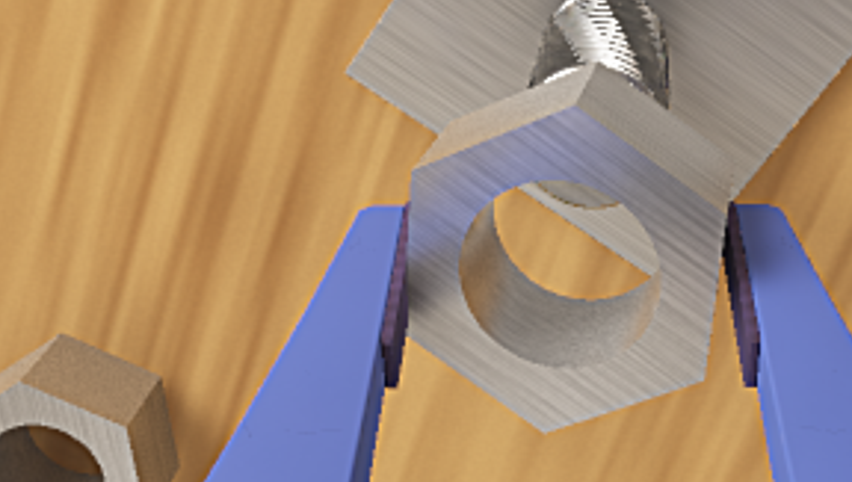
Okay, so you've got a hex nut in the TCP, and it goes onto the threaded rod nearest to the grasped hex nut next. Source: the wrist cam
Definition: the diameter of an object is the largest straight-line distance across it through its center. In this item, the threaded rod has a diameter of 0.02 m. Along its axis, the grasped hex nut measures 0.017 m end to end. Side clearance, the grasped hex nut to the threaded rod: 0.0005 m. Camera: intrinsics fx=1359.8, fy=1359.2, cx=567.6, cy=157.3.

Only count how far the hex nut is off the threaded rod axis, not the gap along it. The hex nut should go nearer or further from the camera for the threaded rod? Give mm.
Nearer, 2 mm.

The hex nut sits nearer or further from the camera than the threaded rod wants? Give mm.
Further, 2 mm.

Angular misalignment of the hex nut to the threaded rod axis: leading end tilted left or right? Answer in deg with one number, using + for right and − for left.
+6

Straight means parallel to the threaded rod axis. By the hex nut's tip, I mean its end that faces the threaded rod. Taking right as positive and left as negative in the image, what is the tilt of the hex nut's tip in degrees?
6°
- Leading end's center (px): (584, 215)
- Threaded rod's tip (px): (592, 140)
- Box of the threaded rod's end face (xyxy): [521, 71, 664, 206]
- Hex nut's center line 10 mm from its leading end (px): (569, 249)
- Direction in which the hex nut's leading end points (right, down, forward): [0.16, -0.33, 0.93]
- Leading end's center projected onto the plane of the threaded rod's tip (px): (592, 157)
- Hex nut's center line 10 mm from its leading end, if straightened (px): (579, 252)
